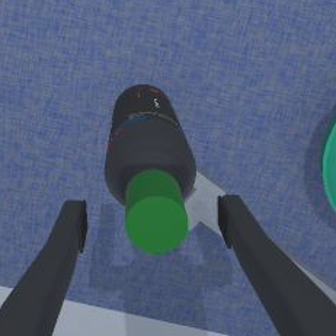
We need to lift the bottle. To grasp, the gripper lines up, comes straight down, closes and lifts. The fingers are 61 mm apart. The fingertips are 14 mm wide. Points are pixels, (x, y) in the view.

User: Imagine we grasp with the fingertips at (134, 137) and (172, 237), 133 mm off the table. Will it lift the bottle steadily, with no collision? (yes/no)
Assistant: yes
